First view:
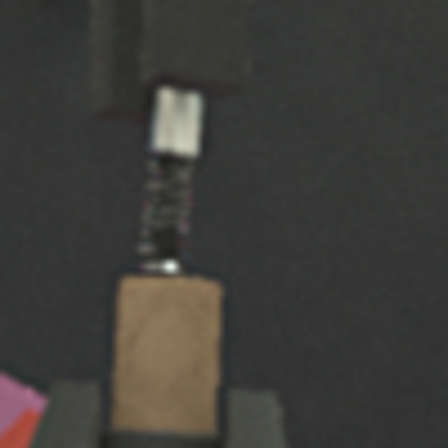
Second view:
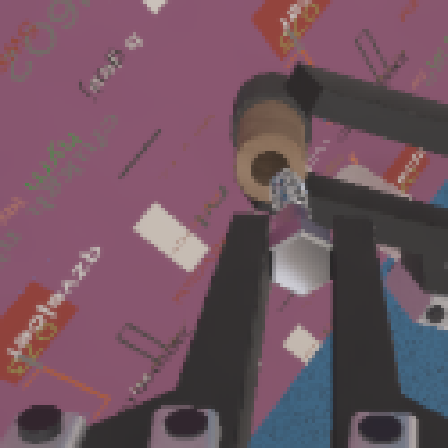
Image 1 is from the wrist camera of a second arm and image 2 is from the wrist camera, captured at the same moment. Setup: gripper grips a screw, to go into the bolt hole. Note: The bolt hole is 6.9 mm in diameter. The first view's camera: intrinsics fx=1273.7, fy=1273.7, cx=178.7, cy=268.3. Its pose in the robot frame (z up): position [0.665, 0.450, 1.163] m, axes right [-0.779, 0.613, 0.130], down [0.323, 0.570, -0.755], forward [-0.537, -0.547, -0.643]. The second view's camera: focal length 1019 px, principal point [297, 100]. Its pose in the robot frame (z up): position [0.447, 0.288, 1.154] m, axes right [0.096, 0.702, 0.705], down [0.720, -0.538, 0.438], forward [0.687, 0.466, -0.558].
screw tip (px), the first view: [162, 271]
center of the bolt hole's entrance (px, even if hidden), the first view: [170, 283]
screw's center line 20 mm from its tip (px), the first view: [177, 114]
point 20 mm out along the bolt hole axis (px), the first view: [178, 130]
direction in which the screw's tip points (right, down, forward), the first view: [-0.09, 0.99, -0.06]
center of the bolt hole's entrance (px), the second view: [270, 169]
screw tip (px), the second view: [286, 185]
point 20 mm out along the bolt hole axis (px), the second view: [269, 217]
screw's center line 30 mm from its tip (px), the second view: [301, 262]
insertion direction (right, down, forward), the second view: [-0.02, -0.31, 0.95]
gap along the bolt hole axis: 1 mm
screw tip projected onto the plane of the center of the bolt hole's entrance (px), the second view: [286, 182]
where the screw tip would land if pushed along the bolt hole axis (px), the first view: [161, 279]
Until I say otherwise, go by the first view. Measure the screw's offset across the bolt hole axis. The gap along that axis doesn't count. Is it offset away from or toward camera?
Toward
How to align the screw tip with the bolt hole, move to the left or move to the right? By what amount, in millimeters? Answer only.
right, 1 mm
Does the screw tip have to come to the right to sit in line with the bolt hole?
yes
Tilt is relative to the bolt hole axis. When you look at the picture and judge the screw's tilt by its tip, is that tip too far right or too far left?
The tip is too far left.
